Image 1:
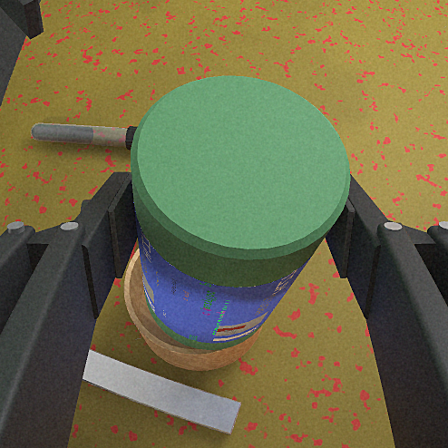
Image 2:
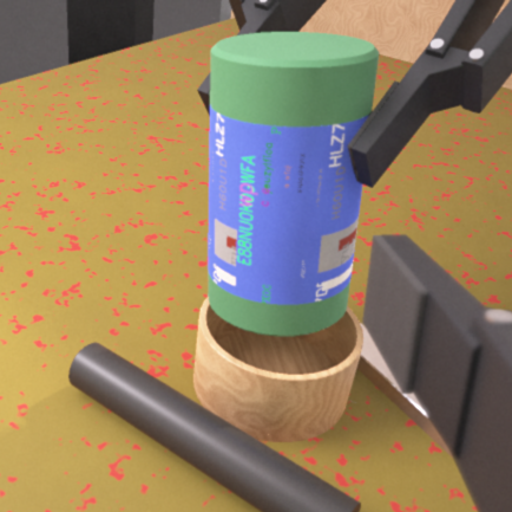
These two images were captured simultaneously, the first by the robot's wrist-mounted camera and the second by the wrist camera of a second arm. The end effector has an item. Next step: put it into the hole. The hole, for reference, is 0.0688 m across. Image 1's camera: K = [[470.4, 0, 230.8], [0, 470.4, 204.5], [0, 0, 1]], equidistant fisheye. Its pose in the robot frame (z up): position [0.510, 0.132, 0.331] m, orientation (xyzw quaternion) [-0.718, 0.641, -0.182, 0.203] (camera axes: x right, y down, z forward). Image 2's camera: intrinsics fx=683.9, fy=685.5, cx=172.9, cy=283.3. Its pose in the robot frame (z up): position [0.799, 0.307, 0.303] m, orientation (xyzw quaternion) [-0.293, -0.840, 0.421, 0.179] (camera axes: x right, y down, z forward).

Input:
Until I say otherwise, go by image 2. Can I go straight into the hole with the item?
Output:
No. Tilt the item's back end 5° to the right and 5° toward the viewer, pivoting on its bottom. Move the item 3.7 mm to the right and 7.6 mm toward the viewer. Then slide it straight in.
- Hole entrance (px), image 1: (196, 283)
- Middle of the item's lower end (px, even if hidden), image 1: (209, 287)
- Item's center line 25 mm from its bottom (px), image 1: (214, 269)
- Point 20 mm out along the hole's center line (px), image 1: (193, 267)
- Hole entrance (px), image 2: (280, 322)
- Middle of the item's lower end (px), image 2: (276, 300)
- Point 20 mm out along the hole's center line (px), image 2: (287, 287)
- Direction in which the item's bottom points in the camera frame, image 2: [0.01, 0.87, 0.49]
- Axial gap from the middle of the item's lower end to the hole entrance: 6.0 mm
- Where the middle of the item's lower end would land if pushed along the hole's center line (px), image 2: (274, 311)
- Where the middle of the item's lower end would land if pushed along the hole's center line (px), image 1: (209, 292)
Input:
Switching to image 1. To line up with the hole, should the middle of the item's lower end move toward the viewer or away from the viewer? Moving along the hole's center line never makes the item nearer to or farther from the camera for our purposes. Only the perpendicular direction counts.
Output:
Away
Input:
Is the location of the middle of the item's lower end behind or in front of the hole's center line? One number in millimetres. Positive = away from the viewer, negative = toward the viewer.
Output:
-5.8
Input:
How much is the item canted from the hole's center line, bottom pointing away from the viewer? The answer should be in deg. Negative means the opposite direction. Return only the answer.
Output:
+3
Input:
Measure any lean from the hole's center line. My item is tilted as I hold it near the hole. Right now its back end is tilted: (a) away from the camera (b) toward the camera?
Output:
b
